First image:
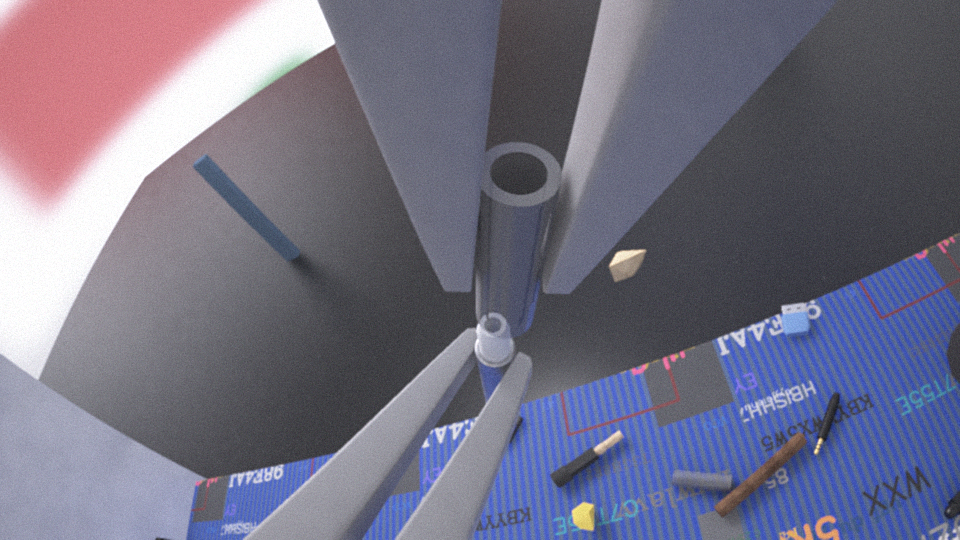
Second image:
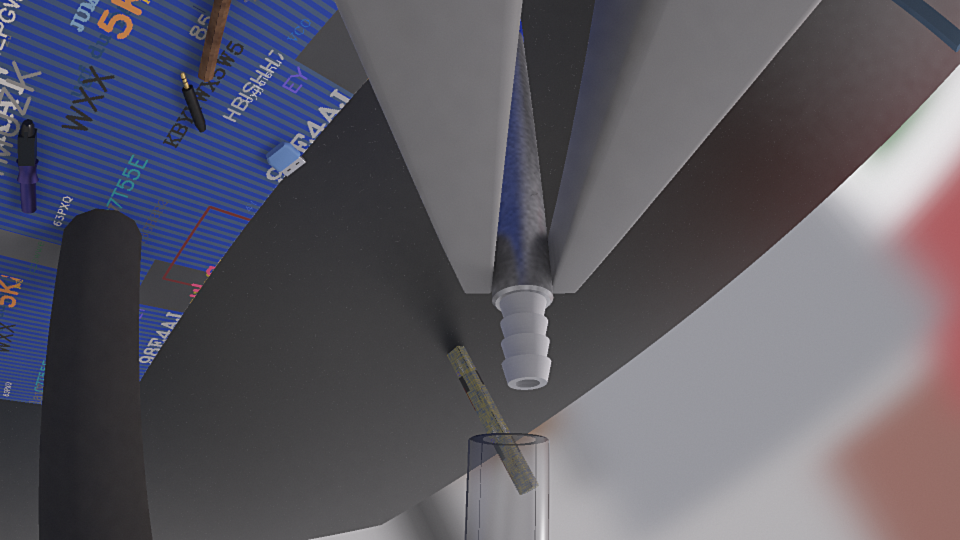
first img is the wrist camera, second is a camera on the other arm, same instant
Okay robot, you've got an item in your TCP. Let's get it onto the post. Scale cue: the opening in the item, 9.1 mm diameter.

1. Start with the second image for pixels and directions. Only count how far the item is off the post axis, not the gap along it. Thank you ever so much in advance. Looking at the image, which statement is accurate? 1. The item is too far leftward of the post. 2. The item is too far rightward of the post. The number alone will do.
1

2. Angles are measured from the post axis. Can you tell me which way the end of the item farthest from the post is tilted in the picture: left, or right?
Left

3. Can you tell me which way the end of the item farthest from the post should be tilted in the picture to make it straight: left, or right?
Right

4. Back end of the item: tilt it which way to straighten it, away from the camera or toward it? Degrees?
Toward the camera, 3.2°

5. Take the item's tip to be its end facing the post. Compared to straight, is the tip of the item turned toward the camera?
Yes

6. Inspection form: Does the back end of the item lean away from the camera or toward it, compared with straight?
The back end leans 3.2° away from the camera.
